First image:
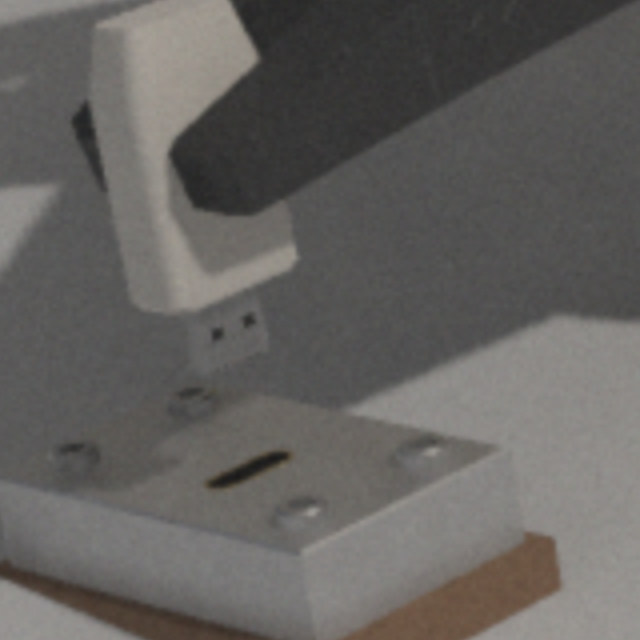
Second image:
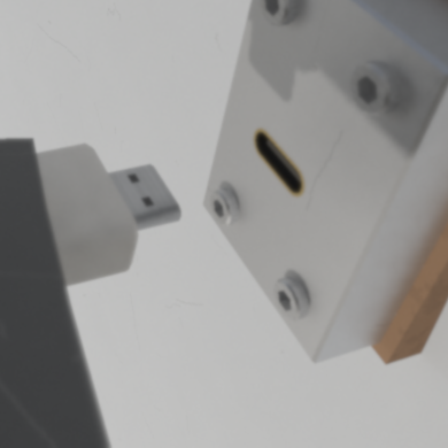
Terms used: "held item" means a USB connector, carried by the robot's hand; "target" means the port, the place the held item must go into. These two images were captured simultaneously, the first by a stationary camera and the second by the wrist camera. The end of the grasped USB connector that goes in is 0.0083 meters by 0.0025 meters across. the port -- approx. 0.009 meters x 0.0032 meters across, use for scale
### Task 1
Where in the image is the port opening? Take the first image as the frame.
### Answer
(249, 470)
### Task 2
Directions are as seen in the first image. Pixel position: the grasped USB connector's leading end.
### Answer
(231, 360)
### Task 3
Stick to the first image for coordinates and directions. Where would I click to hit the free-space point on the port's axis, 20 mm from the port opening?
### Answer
(211, 261)
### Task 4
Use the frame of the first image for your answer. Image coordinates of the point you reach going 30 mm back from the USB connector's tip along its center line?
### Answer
(164, 32)
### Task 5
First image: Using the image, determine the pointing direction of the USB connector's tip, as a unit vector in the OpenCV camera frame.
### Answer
[0.18, 0.93, 0.32]
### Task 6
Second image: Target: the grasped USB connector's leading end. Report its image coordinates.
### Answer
(165, 191)
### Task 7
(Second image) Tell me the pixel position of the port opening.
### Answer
(278, 161)
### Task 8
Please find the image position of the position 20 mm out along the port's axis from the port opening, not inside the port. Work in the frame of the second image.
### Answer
(113, 202)
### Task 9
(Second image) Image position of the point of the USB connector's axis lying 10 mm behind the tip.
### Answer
(84, 209)
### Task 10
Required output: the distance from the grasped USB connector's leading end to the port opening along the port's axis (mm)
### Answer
12 mm
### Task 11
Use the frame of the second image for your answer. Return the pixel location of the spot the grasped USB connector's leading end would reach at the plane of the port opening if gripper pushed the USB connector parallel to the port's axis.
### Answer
(257, 168)
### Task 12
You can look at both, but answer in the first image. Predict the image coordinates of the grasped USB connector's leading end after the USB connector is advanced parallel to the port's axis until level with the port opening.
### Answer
(254, 487)
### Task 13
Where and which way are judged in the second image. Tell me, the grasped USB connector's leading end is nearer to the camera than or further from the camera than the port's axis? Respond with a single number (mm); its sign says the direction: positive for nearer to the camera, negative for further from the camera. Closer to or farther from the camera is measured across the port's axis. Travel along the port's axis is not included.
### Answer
-5
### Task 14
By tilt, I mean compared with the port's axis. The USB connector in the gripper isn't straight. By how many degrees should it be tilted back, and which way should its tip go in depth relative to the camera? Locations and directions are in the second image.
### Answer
2°, tip toward the camera
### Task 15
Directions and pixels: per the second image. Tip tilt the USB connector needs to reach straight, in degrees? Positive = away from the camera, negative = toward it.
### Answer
-2°
